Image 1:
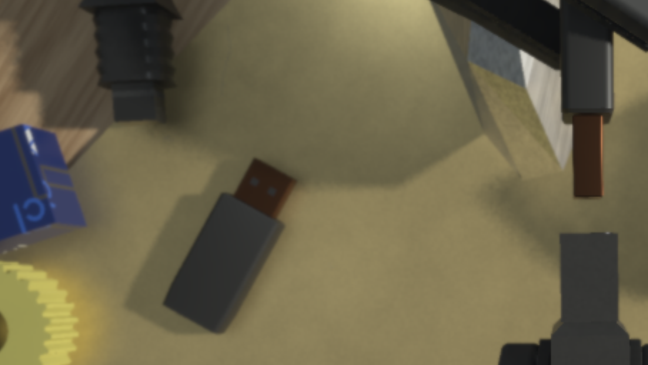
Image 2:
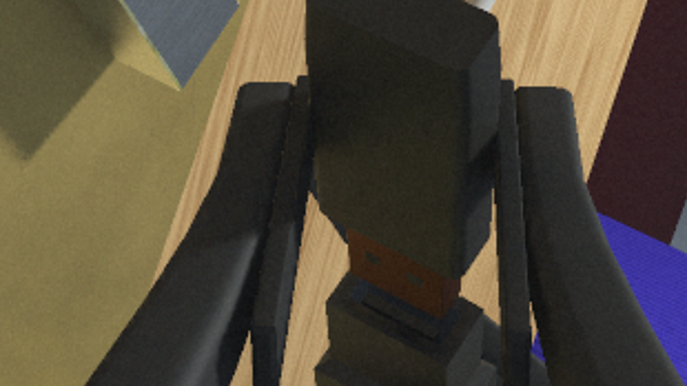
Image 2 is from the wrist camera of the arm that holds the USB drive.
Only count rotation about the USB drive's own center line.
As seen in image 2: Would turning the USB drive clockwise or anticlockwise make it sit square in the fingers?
Anticlockwise
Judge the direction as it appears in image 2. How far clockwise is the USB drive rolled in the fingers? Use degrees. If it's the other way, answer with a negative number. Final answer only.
+29.3
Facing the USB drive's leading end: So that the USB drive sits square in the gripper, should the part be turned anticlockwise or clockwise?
Clockwise
